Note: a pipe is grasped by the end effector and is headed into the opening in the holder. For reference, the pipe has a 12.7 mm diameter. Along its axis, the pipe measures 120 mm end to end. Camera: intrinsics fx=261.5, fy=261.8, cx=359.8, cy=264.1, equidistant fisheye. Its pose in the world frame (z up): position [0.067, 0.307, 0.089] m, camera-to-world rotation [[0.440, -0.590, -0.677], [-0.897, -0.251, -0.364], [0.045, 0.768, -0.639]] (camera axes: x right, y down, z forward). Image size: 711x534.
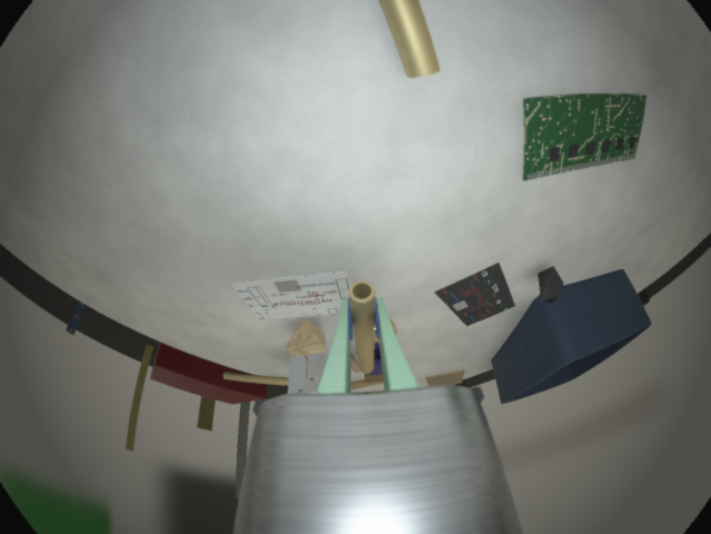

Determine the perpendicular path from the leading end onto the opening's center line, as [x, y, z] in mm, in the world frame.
[4.3, -8.1, -11.6]

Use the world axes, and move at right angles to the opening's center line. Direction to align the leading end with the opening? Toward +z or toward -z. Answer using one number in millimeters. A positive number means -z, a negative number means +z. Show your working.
Move to the right ≈ 8.4 mm, along [0.47, -0.88, 0.06]
Move away from the viewer ≈ 12.1 mm, along [0.03, -0.05, -1.00]
z: 8.4 × 0.06 + 12.1 × -1.0 = -11.6 mm
So: 11.6

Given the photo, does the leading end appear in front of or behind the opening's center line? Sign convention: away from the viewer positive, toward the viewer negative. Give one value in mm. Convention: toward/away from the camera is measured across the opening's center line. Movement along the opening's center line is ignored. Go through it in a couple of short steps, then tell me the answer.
Leading end at [366, 366], opening at [375, 354]
Gap along the axis ≈ 1.2 mm
Pushed straight in, it lands at [366, 367]
Its miss has a component of 12.7 px toward the viewer
Scale that way ≈ 1.05 px/mm
Offset = 12.7 / 1.05 = 12.1 mm
So: -12.1

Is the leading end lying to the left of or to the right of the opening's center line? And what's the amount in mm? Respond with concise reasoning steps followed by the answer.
Leading end at [366, 366], opening at [375, 354]
Gap along the axis ≈ 1.2 mm
Pushed straight in, it lands at [366, 367]
Its miss has a component of 9.5 px to the left
Scale that way ≈ 1.13 px/mm
Offset = 9.5 / 1.13 = 8.4 mm
So: 8.4 mm left

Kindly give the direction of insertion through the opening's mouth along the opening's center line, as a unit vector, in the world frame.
[-0.88, -0.47, 0.00]

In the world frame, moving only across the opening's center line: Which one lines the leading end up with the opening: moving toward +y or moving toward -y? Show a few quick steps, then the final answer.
Move to the right ≈ 8.4 mm, along [0.47, -0.88, 0.06]
Move away from the viewer ≈ 12.1 mm, along [0.03, -0.05, -1.00]
y: 8.4 × -0.88 + 12.1 × -0.05 = -8.0 mm
So: -y
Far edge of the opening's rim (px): [375, 347]
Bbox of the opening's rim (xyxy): [368, 348, 383, 361]
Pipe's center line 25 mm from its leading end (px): [365, 357]
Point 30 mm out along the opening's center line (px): [376, 341]
